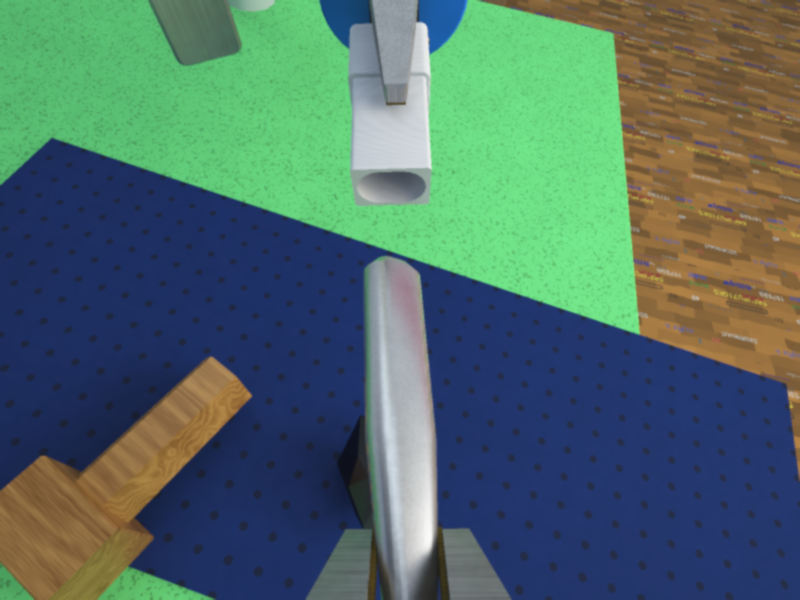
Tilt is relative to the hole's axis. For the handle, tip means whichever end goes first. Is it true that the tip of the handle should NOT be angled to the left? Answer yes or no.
yes

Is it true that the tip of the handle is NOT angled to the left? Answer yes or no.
no

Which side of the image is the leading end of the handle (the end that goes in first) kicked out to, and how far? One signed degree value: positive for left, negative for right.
2°

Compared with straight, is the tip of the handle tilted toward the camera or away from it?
The tip is tilted 11° away from the camera.

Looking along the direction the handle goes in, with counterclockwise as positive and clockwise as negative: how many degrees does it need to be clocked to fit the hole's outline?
28°

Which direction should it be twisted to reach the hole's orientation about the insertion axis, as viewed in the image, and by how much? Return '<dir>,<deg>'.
counterclockwise,28

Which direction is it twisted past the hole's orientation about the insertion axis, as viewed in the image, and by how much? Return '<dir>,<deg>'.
clockwise,28

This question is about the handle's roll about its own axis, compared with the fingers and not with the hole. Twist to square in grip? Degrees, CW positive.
-28°

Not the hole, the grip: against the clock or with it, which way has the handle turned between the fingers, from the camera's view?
with

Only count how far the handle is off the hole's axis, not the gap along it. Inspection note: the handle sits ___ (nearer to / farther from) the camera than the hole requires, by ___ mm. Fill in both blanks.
Farther from, 11 mm
